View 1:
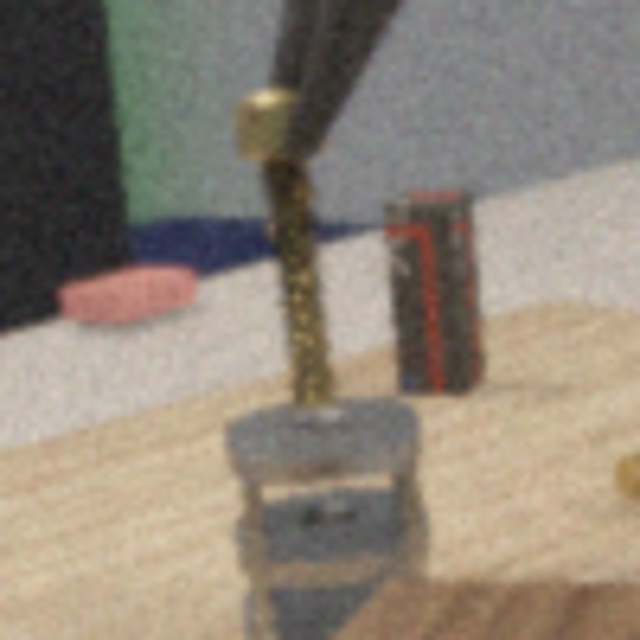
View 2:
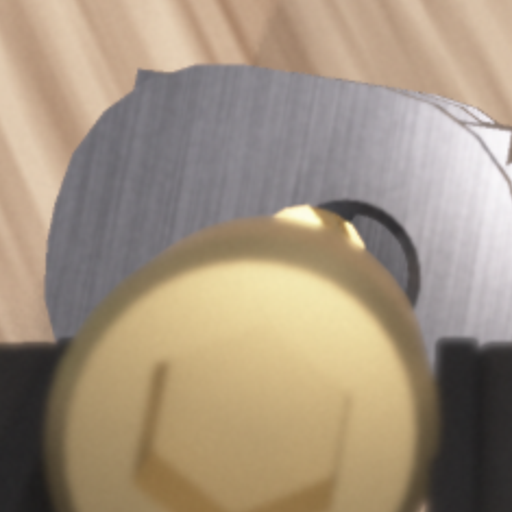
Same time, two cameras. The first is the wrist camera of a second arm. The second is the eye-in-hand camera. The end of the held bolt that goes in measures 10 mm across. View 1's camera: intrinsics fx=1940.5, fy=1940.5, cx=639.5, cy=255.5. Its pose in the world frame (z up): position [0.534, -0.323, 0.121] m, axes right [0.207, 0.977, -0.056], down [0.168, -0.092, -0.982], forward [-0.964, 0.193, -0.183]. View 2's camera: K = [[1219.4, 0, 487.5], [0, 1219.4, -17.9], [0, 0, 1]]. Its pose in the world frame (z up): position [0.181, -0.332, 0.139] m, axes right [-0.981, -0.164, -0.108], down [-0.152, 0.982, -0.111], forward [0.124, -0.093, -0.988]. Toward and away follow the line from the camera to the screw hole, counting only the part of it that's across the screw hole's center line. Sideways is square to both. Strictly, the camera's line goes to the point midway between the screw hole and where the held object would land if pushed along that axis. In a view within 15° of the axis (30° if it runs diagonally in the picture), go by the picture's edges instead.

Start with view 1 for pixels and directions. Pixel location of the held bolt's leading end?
x=315, y=408
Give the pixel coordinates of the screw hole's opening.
x=320, y=418
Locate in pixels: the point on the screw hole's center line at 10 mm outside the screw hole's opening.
x=315, y=362
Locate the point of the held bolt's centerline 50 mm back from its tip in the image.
x=280, y=120
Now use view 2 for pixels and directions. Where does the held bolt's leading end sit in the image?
x=306, y=266
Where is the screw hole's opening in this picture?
x=345, y=276
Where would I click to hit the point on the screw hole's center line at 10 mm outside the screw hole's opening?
x=316, y=293
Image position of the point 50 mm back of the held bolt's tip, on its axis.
x=251, y=413
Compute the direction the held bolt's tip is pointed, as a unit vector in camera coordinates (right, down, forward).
[-0.10, 0.11, 0.99]
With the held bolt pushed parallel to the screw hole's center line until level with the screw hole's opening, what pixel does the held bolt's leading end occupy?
x=314, y=262
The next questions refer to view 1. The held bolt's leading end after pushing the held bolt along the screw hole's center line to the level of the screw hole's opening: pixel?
x=317, y=423
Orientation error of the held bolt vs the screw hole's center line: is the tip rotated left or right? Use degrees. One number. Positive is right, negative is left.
2
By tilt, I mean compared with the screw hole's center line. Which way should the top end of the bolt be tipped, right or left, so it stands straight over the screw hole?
It should be tipped right.
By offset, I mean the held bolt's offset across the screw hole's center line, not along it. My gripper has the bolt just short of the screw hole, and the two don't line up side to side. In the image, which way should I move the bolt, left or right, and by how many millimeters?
Right, 1 mm
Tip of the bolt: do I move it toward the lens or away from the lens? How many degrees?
Away from the lens, 12°
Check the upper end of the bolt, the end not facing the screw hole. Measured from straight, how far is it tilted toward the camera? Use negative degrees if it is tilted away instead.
-12°
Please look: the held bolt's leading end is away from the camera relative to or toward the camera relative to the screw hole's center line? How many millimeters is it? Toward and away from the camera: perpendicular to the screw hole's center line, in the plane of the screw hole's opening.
toward, 3 mm
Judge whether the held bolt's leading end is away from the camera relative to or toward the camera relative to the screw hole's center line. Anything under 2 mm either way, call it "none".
toward
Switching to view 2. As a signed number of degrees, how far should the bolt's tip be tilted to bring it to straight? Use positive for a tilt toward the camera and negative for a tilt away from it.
+11°
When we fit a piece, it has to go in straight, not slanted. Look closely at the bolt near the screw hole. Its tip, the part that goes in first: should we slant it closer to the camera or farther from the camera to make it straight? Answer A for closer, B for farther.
A
